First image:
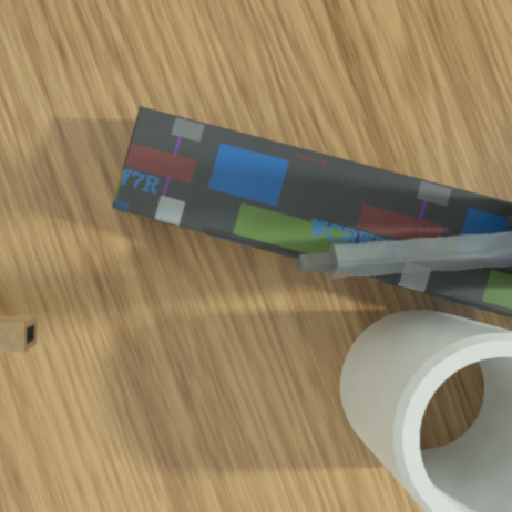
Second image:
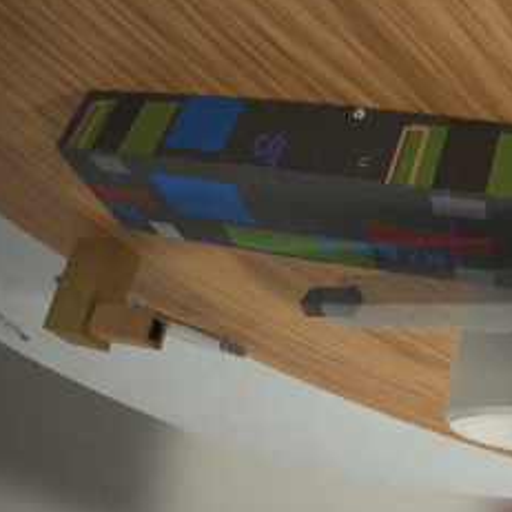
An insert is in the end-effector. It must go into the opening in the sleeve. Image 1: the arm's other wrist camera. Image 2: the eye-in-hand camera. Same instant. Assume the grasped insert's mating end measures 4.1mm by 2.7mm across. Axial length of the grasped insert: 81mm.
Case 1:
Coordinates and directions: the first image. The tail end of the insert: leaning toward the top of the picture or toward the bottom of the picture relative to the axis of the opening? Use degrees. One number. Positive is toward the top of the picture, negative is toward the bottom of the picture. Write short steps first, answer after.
Leading end at (298, 264)
30 mm back along its center line: (443, 253)
If it were straight, that would be at (444, 264)
The difference has a component of 10.5 px toward the top of the picture
At about 4.75 px/mm, that's 10.5 / 4.75 = 2.2 mm
Its tail end leans asin(2.2 / 30) = 4° that way, so its leading end points toward the bottom of the picture
=> +4
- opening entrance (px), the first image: (30, 333)
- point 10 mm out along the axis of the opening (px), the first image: (76, 334)
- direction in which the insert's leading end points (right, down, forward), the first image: [-1.00, 0.07, 0.05]
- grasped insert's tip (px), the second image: (308, 301)
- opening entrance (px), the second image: (156, 330)
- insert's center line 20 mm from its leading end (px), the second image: (412, 301)
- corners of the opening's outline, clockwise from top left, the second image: (154, 317), (163, 323), (157, 342), (148, 336)
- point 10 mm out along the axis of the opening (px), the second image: (181, 333)
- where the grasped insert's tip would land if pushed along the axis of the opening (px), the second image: (114, 289)
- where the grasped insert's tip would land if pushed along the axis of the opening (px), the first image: (35, 263)
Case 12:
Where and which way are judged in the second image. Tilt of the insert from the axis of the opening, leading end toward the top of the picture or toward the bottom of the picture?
down
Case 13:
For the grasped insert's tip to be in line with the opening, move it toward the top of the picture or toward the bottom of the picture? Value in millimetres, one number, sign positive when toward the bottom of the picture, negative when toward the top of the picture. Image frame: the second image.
+7.8
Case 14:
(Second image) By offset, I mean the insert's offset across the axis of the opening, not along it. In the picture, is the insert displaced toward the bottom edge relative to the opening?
No
